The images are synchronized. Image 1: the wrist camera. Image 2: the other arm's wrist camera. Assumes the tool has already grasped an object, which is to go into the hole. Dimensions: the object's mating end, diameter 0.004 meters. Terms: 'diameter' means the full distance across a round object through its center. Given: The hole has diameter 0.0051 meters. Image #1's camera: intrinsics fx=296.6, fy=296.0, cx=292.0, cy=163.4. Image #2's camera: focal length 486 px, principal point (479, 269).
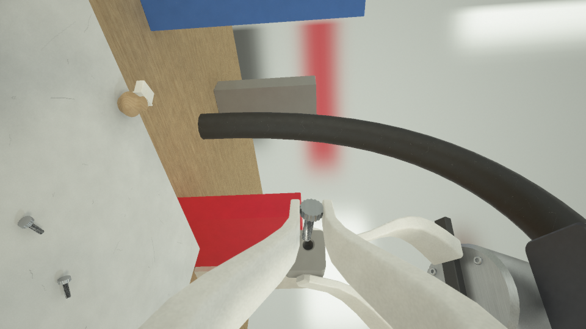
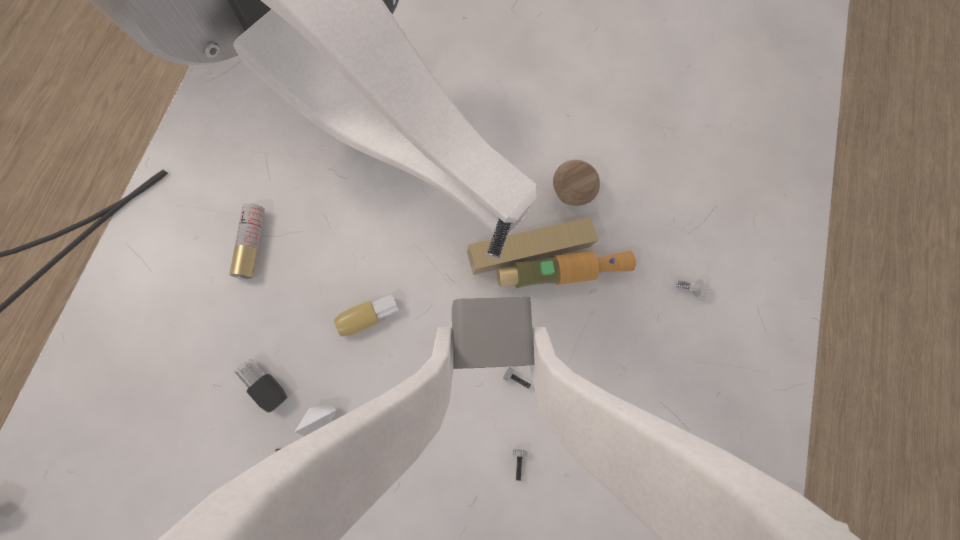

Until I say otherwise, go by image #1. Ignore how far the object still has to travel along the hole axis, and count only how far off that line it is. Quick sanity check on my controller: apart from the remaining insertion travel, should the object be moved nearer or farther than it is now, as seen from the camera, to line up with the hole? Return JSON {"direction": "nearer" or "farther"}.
{"direction": "farther"}
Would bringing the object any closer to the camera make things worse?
Yes
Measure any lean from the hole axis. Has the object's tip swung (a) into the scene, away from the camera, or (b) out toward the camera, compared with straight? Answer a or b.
b
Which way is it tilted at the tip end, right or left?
left
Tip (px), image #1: (306, 237)
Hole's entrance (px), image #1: (307, 244)
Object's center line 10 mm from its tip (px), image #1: (309, 222)
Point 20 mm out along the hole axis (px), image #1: (308, 229)
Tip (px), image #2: (492, 256)
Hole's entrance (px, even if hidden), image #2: (499, 302)
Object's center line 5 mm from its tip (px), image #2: (499, 238)
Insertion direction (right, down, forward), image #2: [0.05, 0.98, -0.21]
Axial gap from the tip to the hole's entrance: 12 mm
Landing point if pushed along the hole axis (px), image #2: (495, 302)
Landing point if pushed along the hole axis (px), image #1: (306, 246)
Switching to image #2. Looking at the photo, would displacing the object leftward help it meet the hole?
No
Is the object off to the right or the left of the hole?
It's off to the left.
